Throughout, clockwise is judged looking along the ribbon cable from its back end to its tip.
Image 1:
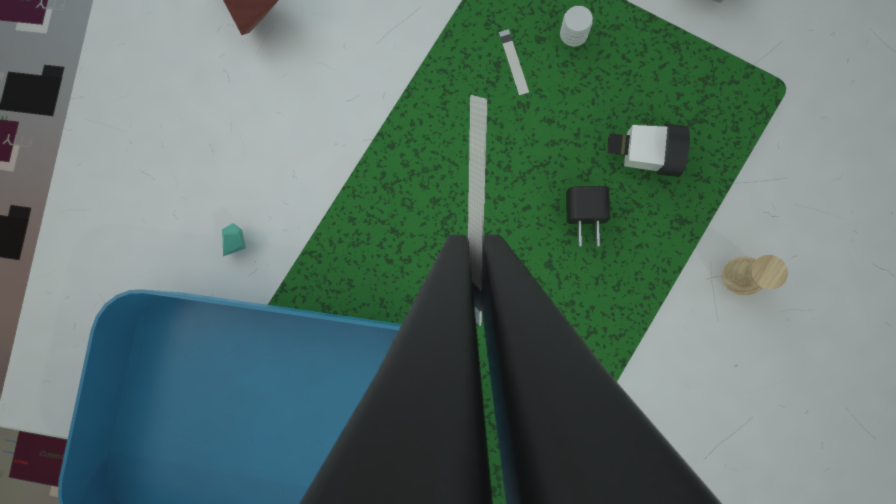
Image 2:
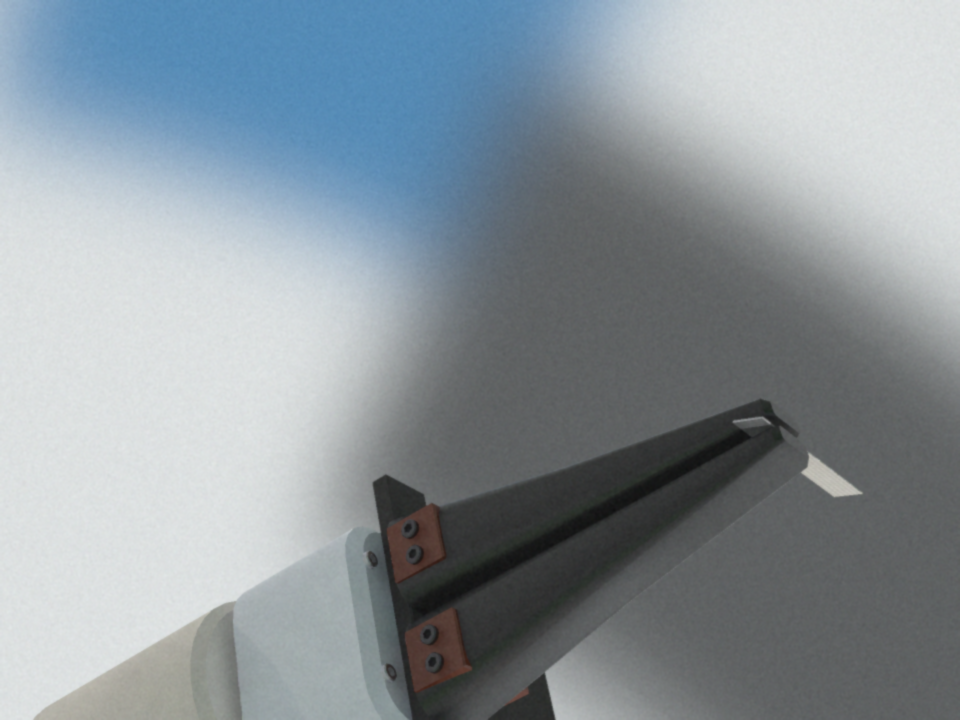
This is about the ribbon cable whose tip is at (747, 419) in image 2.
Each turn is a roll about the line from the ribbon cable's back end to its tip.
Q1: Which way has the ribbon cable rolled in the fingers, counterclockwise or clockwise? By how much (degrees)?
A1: Counterclockwise, 22 deg
